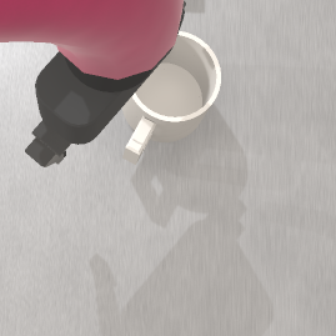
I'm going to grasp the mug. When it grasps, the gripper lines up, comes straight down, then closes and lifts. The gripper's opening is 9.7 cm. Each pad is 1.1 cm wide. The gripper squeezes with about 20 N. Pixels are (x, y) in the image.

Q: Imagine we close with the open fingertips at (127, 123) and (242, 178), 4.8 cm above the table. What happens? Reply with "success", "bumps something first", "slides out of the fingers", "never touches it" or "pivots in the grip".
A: success
